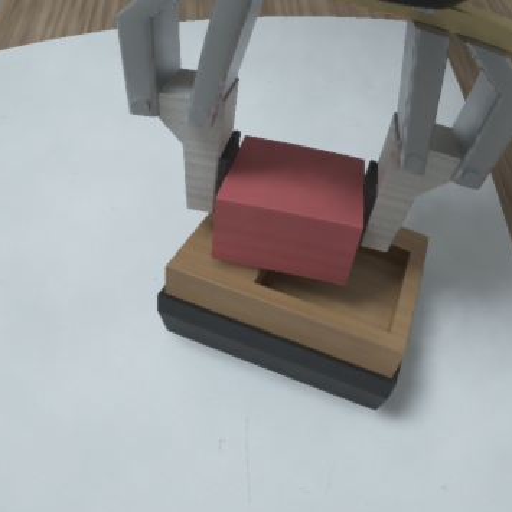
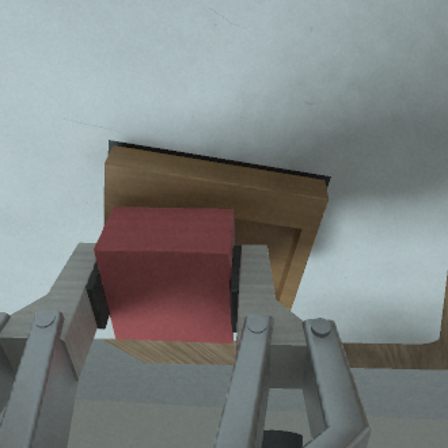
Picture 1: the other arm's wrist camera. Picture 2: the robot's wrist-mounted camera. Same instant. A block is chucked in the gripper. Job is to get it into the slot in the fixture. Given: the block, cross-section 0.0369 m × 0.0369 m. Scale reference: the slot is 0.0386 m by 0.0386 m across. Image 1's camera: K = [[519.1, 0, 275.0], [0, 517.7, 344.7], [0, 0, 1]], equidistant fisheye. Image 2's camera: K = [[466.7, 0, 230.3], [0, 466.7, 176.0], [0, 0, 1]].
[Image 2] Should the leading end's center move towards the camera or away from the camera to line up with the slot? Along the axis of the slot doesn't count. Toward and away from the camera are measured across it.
away
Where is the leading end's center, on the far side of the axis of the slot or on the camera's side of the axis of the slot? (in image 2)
camera's side
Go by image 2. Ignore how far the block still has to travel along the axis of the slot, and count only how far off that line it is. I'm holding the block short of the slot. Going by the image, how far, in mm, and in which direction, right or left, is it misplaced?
17.7 mm, left
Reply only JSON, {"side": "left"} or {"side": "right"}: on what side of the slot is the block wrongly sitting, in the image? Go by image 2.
{"side": "left"}
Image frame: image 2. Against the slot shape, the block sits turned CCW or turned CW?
CCW
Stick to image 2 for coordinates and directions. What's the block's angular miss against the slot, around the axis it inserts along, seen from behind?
11 degrees counterclockwise
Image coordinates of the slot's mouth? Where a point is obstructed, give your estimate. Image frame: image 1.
(339, 265)
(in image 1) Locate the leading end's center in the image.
(287, 232)
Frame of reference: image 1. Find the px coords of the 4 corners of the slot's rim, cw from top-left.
(297, 210), (410, 251), (390, 333), (253, 282)
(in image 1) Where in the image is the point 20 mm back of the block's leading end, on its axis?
(298, 175)
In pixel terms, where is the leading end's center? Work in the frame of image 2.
(178, 253)
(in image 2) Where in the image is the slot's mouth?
(231, 264)
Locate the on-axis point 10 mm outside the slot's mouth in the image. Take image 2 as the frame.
(230, 286)
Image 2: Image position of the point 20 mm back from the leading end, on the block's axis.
(167, 299)
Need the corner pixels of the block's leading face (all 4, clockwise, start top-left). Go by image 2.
(114, 206), (234, 208), (236, 295), (131, 291)
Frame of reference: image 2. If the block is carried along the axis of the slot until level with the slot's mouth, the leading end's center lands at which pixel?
(179, 248)
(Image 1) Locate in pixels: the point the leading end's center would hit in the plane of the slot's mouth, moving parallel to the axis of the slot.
(285, 238)
